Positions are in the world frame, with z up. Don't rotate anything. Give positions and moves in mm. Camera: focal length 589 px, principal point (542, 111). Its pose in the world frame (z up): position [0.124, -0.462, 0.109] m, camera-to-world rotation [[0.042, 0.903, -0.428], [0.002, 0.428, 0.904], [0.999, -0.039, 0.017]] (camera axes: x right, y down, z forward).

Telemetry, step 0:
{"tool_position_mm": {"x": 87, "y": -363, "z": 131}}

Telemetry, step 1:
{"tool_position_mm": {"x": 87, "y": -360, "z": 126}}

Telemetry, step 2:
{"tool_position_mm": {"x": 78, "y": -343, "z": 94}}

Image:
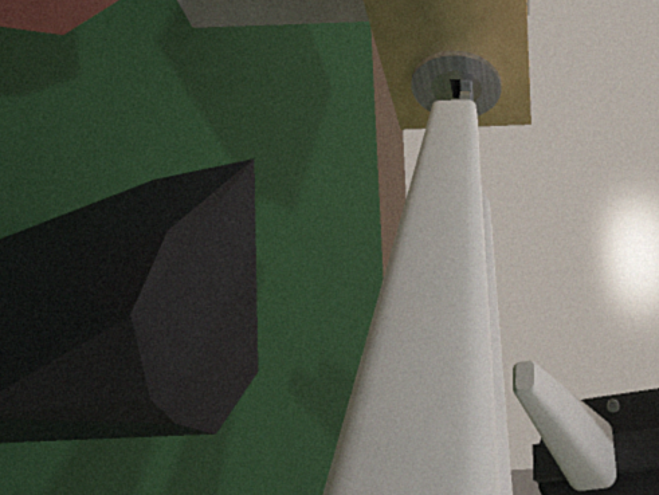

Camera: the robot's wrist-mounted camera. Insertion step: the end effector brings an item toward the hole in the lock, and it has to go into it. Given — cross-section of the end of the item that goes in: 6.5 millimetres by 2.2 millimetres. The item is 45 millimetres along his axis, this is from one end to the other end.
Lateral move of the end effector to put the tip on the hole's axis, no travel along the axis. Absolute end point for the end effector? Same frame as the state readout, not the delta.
{"x": 79, "y": -341, "z": 91}

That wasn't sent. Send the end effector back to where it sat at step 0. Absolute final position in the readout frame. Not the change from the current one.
{"x": 87, "y": -363, "z": 131}
